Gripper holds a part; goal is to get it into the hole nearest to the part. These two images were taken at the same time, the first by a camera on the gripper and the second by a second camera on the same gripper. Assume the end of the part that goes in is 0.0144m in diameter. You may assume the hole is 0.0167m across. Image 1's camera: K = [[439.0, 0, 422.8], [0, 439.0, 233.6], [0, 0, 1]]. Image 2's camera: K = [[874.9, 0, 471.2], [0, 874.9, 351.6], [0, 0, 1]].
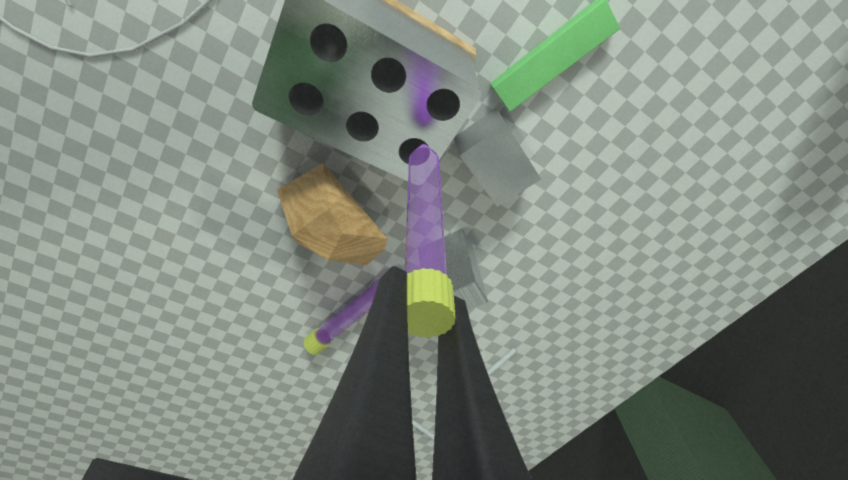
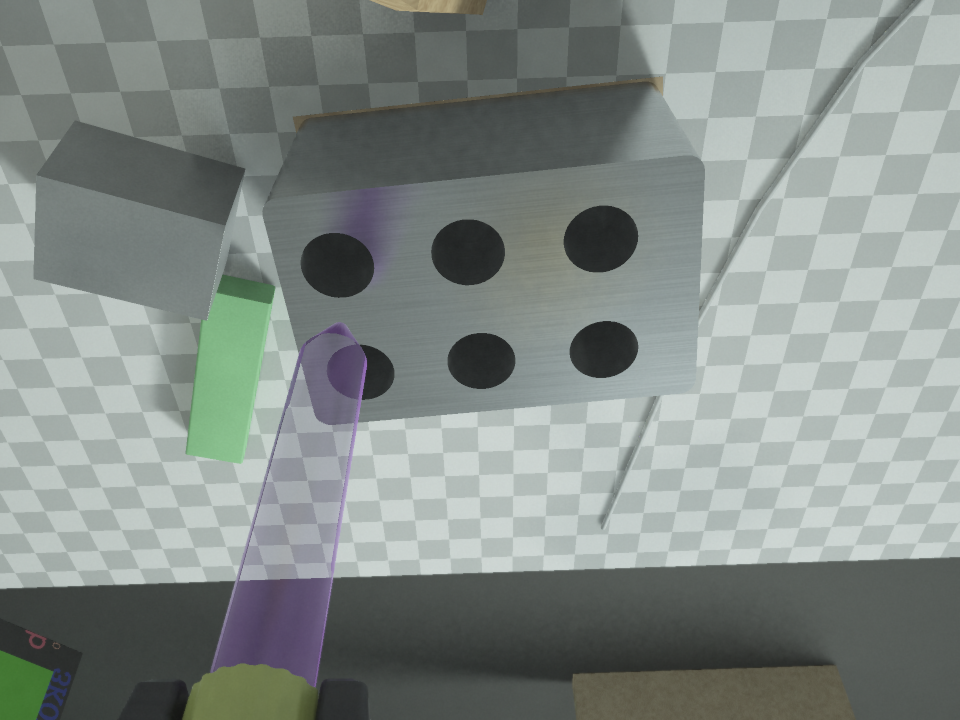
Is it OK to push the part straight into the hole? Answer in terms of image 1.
No. Shift the part 5 mm left and 9 mm to the far side. Then slide it straight in.
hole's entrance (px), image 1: x=414, y=152
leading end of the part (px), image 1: x=423, y=147
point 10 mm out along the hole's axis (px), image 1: x=414, y=161
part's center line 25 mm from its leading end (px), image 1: x=424, y=174
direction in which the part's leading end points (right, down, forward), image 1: [-0.01, -0.65, 0.76]
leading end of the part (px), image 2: x=339, y=328
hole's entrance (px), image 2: x=337, y=266
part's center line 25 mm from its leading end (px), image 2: x=325, y=396
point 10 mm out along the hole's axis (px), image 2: x=332, y=287
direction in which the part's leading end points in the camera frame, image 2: [-0.01, -0.56, 0.83]
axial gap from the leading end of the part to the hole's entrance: 11 mm
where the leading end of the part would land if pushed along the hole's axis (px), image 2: x=345, y=304
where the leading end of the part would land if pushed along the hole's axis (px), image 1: x=423, y=137
